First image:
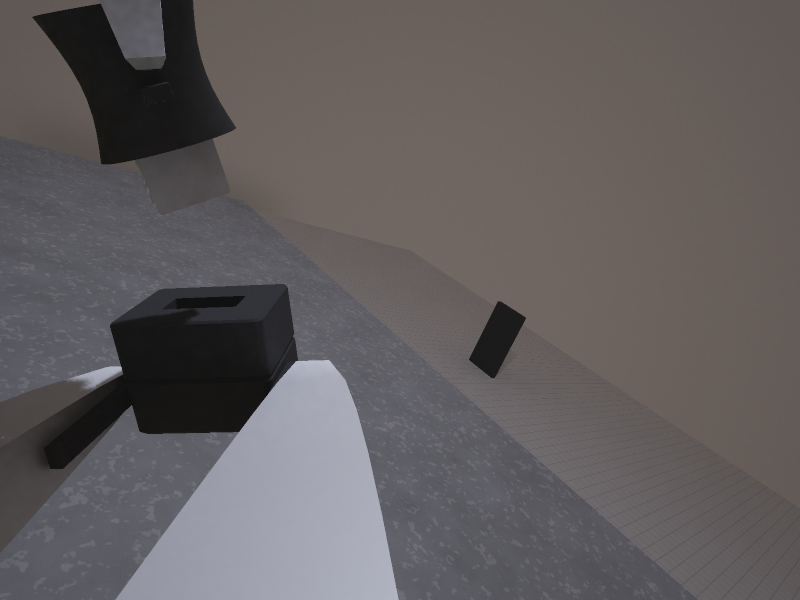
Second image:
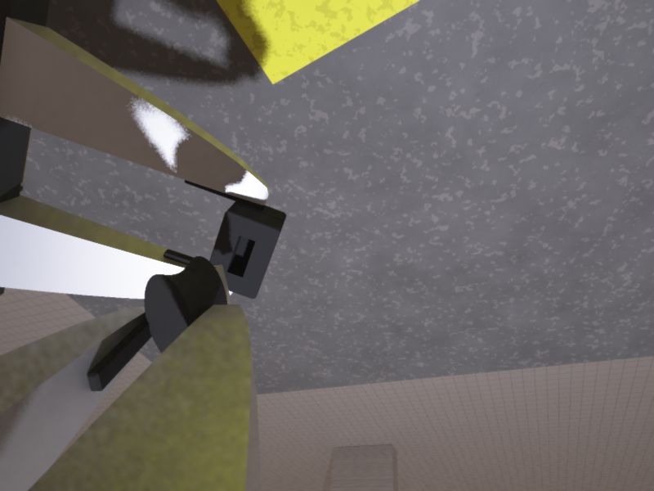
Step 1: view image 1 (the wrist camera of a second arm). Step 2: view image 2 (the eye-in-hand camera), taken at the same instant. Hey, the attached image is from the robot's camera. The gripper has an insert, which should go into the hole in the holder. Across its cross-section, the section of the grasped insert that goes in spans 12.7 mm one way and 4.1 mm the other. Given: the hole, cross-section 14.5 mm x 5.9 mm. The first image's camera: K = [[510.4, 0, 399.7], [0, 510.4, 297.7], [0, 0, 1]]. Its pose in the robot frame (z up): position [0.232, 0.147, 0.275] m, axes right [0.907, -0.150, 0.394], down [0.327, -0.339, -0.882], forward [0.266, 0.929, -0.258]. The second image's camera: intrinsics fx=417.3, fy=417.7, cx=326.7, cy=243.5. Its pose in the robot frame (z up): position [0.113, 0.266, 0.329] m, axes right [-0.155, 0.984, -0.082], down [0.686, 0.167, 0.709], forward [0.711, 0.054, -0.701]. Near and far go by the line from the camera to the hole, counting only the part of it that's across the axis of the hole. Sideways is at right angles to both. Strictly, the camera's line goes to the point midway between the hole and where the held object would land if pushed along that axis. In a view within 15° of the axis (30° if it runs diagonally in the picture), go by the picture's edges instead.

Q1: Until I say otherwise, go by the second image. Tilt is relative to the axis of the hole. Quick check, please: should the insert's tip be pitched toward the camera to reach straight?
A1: Yes

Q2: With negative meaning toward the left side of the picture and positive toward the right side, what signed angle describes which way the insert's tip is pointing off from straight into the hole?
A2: +12°

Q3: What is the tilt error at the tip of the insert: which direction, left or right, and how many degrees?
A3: Right, 12°
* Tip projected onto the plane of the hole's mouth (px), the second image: (235, 261)

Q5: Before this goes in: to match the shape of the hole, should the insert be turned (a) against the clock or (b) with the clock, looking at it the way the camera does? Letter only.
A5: b

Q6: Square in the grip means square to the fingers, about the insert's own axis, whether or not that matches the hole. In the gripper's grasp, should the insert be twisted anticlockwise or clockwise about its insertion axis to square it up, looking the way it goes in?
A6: Clockwise

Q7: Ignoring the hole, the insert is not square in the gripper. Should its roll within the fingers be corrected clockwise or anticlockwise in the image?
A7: Clockwise
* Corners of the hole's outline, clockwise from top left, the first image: (161, 309), (175, 298), (246, 295), (235, 306)
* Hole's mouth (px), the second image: (240, 256)
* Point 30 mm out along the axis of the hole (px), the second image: (219, 294)
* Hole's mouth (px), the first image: (204, 302)
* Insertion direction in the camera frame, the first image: [0.06, 0.93, 0.35]

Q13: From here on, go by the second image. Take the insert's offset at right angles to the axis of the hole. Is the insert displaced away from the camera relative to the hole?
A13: Yes

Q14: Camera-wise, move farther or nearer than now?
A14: Nearer
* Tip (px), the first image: (194, 201)
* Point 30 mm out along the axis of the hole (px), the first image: (171, 142)
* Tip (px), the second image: (221, 285)
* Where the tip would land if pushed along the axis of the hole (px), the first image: (214, 304)

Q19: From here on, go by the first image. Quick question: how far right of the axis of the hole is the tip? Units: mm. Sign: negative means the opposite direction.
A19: 1.7

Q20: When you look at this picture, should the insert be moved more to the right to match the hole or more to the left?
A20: left
